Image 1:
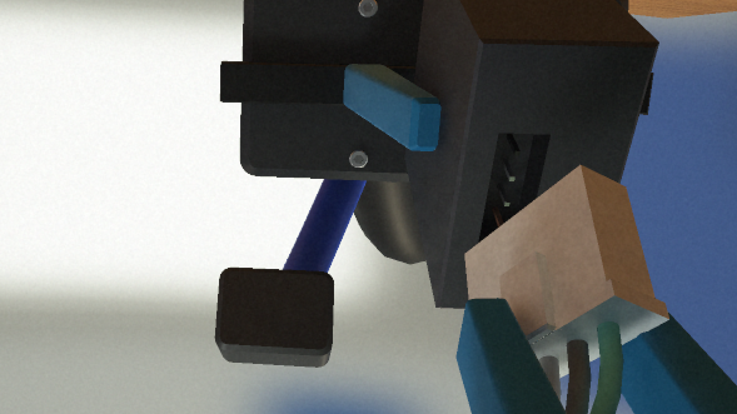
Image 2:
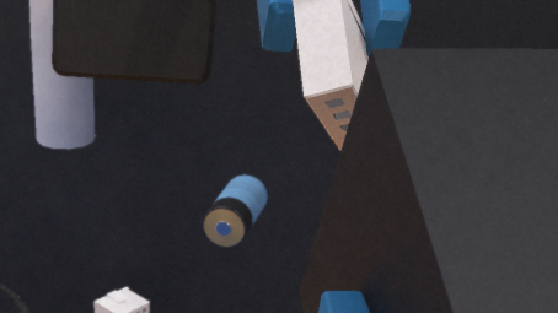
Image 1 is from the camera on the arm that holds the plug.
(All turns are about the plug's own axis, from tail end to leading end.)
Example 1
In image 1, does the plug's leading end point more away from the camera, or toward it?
Away

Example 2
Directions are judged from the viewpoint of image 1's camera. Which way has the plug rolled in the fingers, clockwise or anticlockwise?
Clockwise

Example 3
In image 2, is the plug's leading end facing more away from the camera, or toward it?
Toward

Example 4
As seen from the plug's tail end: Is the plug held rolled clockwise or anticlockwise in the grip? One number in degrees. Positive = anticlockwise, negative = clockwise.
-26
